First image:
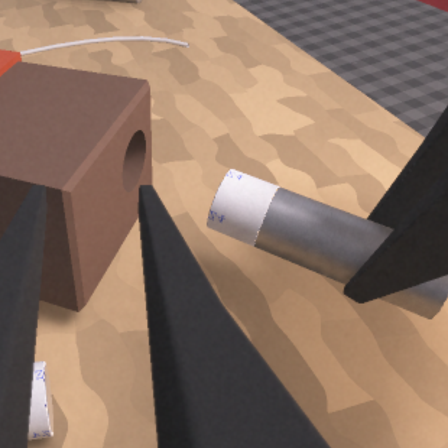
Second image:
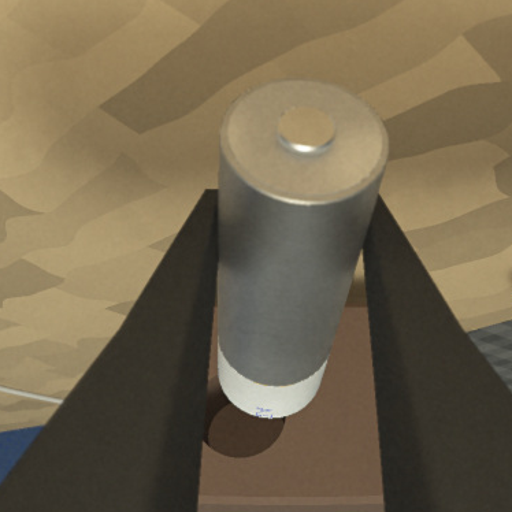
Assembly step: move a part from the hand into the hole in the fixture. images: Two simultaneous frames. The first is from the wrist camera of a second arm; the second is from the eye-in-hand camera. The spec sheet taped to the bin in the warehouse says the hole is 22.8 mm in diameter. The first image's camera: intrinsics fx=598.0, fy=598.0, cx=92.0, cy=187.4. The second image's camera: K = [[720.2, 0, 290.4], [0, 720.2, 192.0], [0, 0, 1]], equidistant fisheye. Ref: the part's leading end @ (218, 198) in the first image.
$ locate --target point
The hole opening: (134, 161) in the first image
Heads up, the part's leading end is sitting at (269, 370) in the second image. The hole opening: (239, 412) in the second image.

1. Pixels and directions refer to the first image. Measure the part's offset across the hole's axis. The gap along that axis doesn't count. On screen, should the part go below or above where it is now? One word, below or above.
above

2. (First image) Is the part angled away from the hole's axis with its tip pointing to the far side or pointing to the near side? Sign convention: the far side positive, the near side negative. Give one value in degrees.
-1.3

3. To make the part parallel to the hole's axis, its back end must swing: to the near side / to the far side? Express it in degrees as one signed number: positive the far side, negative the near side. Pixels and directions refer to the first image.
-1.3

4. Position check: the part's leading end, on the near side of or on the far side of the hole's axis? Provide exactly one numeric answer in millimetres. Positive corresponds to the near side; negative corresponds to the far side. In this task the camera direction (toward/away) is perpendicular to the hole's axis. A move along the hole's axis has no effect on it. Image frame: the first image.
5.4

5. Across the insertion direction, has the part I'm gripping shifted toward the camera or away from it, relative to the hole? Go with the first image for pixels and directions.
It has shifted toward the camera.
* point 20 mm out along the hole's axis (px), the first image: (188, 172)
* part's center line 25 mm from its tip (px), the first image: (292, 227)
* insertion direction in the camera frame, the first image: [-0.90, -0.20, 0.38]
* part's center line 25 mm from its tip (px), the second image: (278, 311)
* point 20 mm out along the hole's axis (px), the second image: (233, 393)
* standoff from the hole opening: 33.3 mm
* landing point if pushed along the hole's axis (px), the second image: (273, 406)
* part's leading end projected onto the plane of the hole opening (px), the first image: (125, 178)

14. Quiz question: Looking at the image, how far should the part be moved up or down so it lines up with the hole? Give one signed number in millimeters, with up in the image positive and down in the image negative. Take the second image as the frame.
-1.7 mm

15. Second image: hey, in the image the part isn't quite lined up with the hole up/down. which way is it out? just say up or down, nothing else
up
